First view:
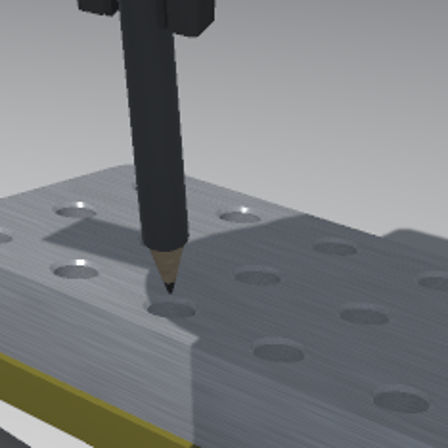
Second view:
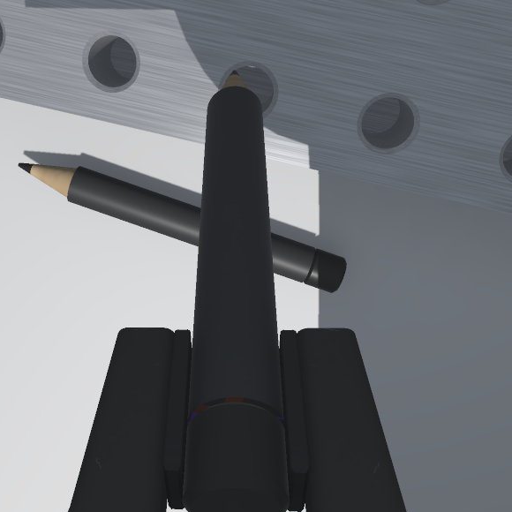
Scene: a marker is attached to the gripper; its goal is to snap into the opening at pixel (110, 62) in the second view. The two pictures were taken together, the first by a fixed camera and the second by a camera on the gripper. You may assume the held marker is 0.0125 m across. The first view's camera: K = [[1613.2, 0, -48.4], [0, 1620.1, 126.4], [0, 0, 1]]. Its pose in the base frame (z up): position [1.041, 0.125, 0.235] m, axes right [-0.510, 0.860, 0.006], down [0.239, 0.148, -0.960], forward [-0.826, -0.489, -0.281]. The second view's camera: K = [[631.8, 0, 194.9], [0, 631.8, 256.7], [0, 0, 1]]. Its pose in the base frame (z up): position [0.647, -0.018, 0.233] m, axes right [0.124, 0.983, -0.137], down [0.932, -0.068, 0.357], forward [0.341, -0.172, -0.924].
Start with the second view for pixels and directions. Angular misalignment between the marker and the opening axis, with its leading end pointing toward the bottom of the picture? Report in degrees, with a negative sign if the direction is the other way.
-21
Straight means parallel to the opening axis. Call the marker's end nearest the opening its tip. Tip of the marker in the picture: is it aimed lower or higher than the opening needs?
higher
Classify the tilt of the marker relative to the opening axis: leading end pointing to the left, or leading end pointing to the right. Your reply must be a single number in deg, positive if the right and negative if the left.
-5
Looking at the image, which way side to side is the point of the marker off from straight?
Left
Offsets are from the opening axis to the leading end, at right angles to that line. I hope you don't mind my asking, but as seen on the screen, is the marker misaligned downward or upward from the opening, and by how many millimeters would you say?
Downward, 2.1 mm
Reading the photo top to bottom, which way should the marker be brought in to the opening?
Toward the top
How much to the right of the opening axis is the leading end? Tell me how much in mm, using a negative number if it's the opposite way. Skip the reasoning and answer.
32.1
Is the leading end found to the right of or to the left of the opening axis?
Right
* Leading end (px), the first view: [170, 292]
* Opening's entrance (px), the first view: [76, 269]
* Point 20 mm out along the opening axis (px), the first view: [78, 202]
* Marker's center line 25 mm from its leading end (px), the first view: [164, 221]
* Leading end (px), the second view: [234, 72]
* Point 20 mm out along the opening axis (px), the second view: [88, 68]
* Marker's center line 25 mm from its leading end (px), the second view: [234, 123]
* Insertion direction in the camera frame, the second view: [0.14, -0.36, 0.92]
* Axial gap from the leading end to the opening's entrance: 1.8 mm
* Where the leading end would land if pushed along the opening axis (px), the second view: [235, 71]
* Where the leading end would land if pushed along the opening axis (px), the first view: [170, 298]
